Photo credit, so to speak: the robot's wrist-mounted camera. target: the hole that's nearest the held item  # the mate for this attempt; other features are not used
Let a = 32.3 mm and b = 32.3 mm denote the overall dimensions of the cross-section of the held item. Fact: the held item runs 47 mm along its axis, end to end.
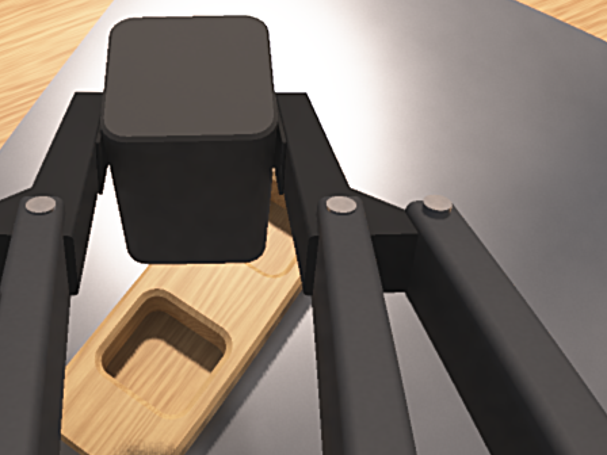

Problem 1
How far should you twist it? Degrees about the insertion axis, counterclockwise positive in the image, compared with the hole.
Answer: -35

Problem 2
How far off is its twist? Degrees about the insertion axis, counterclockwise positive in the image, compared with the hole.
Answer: +35

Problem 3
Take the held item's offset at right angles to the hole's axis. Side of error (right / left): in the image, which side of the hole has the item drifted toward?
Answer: Right

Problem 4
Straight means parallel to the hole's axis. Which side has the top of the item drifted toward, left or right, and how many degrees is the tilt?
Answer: Left, 2°

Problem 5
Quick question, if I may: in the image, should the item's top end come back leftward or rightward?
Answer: It should come back 2° rightward.

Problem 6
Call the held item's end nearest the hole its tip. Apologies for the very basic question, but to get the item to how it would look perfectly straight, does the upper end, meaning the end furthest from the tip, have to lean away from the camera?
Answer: No

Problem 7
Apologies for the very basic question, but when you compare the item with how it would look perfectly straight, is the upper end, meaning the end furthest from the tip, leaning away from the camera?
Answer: Yes

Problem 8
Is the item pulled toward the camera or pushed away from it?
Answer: pushed

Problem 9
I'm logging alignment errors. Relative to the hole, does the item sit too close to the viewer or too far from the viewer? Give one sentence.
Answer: It sits too far from the viewer.
